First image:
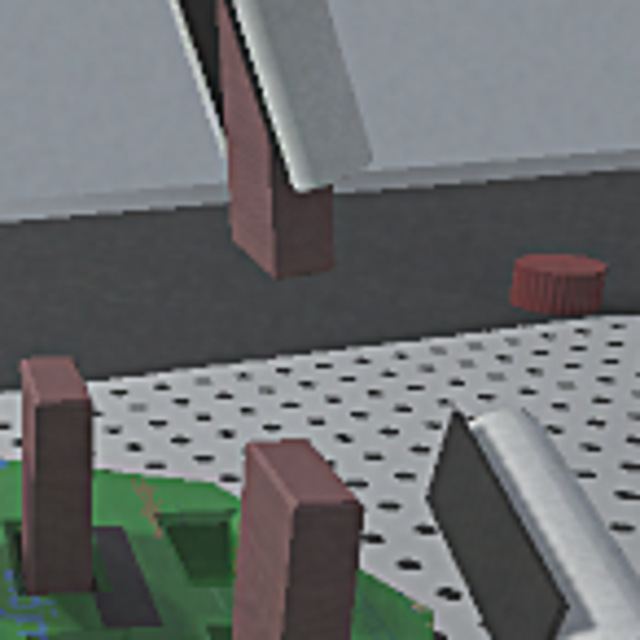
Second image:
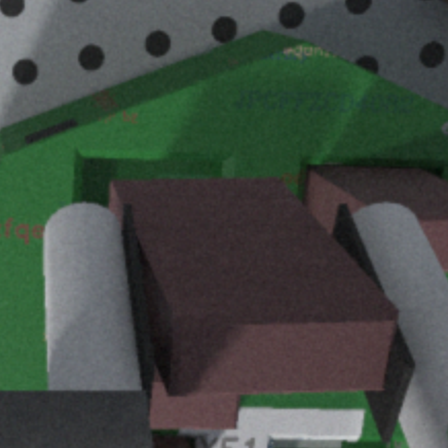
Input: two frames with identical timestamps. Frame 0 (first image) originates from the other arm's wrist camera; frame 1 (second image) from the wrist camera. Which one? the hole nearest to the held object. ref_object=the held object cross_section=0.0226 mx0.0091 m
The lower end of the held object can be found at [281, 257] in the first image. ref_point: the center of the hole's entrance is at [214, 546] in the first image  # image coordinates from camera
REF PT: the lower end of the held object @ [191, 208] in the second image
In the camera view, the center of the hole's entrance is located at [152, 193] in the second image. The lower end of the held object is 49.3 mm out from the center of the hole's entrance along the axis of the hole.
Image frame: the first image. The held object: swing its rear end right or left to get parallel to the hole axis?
Right

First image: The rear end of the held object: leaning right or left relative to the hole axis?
Left

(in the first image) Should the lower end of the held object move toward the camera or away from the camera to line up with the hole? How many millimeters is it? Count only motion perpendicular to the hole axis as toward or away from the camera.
5.6 mm toward

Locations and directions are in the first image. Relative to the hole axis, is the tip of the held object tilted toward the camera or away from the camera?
Away
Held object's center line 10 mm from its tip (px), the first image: [278, 195]
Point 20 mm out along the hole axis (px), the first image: [221, 438]
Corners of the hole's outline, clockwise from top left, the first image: [163, 516], [230, 513], [270, 579], [196, 582]
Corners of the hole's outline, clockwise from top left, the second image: [84, 158], [225, 163], [219, 228], [80, 224]
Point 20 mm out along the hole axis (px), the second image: [171, 219]
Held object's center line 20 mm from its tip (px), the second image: [229, 270]
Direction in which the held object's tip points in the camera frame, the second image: [-0.07, -0.42, 0.91]
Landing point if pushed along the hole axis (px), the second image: [137, 146]
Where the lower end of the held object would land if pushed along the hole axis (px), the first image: [258, 535]

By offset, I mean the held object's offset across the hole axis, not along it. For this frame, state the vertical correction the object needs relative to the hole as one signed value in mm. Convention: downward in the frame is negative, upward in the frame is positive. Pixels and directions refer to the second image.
-8.8 mm
